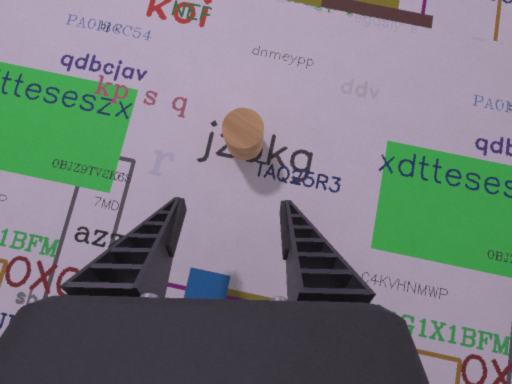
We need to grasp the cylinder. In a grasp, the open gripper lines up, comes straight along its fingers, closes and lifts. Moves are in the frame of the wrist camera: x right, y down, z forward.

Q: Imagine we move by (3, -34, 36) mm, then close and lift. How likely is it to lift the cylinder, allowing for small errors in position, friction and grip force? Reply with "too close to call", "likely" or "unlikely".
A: likely

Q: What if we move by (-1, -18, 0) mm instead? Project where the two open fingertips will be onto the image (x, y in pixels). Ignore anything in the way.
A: (184, 165) and (278, 167)
